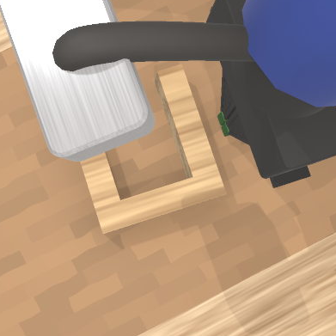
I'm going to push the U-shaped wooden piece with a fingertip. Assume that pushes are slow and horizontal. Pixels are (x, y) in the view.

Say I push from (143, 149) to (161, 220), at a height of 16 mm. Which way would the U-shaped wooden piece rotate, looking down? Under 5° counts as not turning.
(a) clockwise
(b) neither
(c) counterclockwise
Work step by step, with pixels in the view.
In the view, it goes mostly down.
The center of mass is at (145, 161).
The push's line passes through the center of mass.
Pushing down, through the center of mass, slides it with almost no turn.
Answer: b
